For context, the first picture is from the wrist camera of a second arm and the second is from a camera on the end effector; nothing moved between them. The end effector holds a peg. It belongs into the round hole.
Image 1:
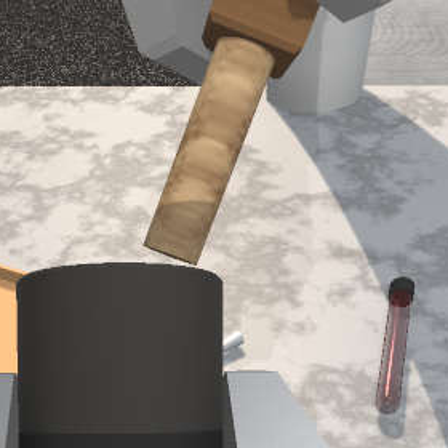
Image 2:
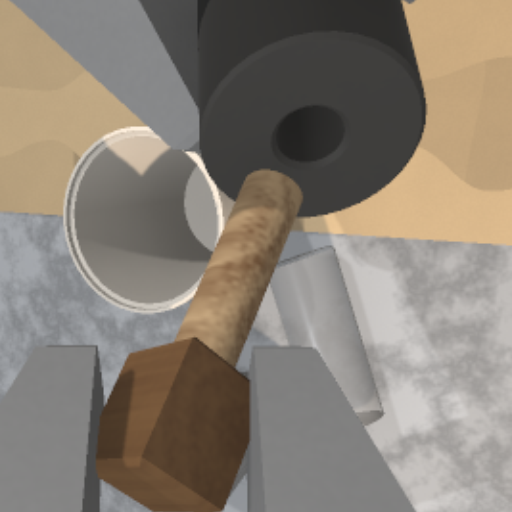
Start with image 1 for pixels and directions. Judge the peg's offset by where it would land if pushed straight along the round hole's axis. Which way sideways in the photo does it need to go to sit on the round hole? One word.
left

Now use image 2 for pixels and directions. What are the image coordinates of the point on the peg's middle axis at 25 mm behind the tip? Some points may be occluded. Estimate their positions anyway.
[168, 439]

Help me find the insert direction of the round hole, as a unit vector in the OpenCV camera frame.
[0.03, -0.85, 0.53]

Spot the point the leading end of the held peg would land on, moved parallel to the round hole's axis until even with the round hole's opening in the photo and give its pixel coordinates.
[271, 173]

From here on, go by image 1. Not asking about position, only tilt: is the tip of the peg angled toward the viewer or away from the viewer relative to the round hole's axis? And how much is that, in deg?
away, 9 degrees

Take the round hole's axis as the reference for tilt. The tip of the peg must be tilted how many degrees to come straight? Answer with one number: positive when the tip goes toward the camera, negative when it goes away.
+9°

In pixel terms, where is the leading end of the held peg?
[169, 255]

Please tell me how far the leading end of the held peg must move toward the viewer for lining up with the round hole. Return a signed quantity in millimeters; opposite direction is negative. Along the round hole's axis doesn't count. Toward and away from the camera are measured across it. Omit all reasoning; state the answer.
0.6

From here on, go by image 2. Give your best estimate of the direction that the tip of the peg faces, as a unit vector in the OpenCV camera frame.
[0.38, -0.86, 0.34]

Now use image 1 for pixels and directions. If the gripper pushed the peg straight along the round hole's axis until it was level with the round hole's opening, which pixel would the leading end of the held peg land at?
[170, 281]

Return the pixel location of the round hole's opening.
[119, 280]

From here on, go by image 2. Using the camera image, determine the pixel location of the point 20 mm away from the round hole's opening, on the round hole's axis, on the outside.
[333, 322]

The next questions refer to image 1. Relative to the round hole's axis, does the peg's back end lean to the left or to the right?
right

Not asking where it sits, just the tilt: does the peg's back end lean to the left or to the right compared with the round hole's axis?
right

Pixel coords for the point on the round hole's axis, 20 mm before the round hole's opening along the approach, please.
[117, 61]

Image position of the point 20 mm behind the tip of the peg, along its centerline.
[252, 35]

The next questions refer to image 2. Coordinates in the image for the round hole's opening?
[310, 138]

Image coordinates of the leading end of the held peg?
[273, 192]

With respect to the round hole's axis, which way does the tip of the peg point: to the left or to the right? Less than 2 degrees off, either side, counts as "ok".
right

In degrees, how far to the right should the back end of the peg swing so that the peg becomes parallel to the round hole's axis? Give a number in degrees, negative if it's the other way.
22
